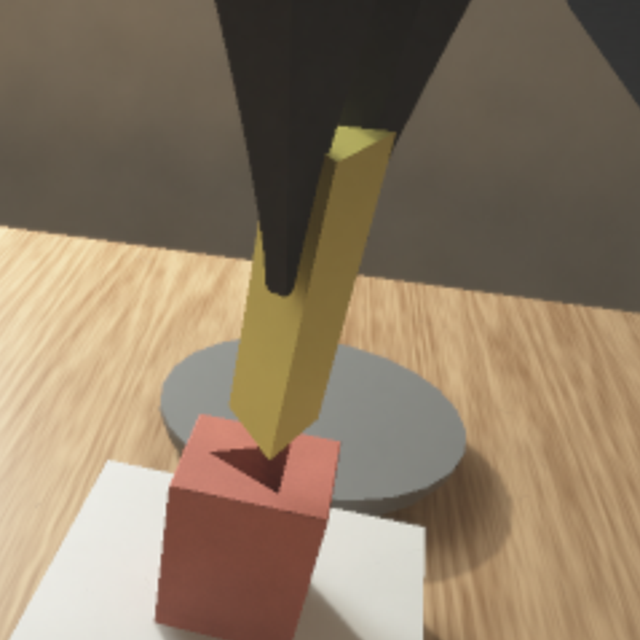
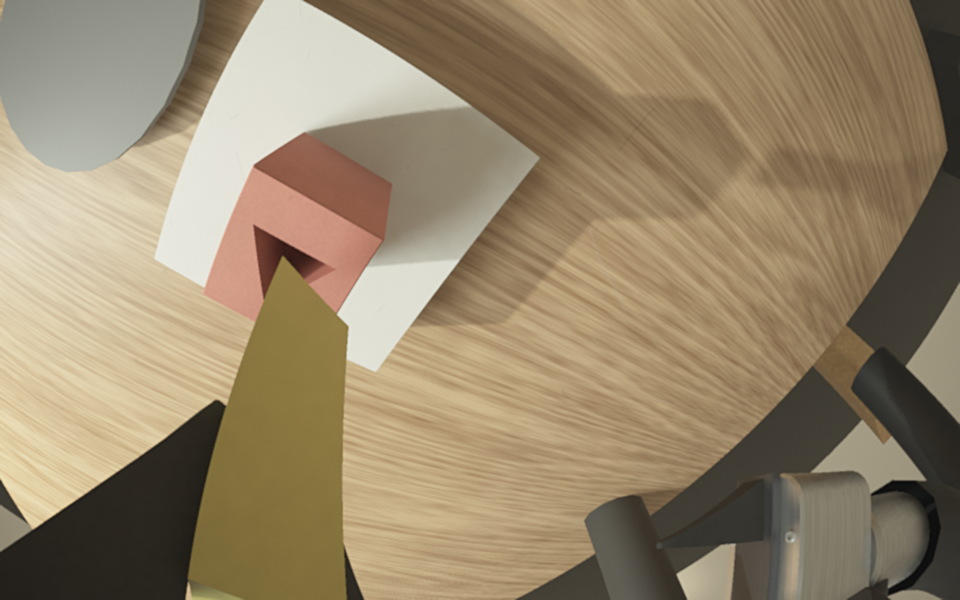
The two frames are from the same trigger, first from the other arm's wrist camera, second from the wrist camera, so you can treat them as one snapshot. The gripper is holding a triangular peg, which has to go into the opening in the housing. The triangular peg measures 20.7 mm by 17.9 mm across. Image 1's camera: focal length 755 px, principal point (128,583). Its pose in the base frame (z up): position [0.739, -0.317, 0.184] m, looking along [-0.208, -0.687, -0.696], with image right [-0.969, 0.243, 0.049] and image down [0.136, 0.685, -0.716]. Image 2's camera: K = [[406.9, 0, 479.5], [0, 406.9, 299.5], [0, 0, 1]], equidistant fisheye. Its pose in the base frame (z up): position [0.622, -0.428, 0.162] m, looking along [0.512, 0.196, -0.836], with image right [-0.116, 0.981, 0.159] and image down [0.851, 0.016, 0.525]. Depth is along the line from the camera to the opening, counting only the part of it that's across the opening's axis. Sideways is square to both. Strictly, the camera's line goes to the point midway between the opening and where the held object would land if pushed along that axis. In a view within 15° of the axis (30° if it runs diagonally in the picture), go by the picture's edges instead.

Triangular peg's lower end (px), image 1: (272,427)
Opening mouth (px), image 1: (259,462)
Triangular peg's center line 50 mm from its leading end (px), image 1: (323,193)
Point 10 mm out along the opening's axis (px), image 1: (266,427)
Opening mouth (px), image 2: (283,268)
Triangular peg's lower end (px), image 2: (295,308)
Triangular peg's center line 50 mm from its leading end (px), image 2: (250,545)
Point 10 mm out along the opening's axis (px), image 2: (271,290)
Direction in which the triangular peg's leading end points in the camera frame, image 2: [-0.21, -0.54, 0.81]
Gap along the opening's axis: 13.9 mm
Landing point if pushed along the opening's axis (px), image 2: (309,275)
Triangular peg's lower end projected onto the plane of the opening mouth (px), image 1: (261,478)
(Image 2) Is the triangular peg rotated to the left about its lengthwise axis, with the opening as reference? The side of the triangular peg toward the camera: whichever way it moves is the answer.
No
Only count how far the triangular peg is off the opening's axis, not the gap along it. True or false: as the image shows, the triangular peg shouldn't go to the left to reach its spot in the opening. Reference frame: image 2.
False
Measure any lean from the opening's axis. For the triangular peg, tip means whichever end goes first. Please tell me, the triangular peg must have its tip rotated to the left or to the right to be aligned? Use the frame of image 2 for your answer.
To the right.
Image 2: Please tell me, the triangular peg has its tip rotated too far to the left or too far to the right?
Too far to the left.
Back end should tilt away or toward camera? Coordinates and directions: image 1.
away
